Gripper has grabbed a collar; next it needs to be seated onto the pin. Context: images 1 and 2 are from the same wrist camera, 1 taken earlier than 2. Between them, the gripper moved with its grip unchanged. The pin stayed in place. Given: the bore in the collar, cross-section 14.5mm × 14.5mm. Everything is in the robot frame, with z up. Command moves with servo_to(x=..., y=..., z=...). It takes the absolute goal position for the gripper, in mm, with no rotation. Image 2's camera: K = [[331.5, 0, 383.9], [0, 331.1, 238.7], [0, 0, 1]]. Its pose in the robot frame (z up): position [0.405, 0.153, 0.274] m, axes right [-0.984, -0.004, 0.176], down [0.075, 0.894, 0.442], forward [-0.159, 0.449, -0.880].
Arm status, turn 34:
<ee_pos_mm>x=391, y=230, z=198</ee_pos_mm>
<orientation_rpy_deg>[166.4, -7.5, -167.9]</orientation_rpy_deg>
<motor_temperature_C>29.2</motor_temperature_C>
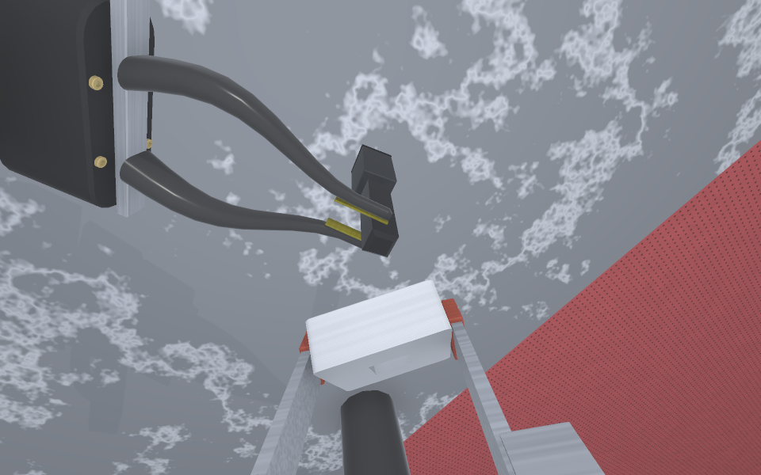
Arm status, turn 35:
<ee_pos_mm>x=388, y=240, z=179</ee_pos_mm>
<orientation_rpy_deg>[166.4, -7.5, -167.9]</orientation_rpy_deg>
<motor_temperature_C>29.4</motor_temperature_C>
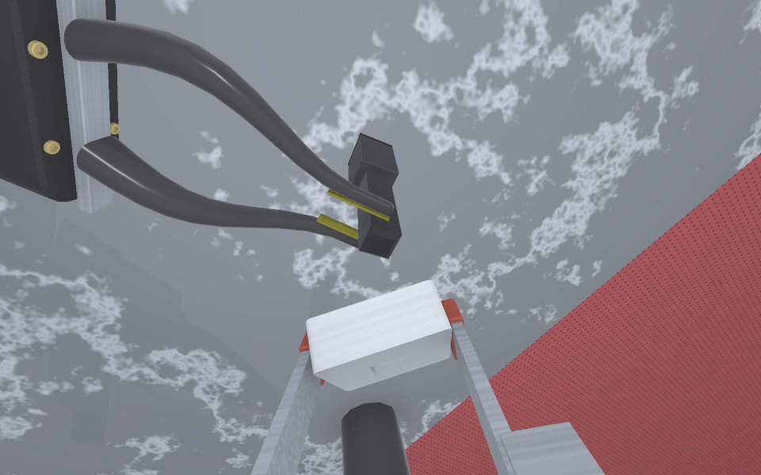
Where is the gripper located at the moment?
x=388, y=240, z=179
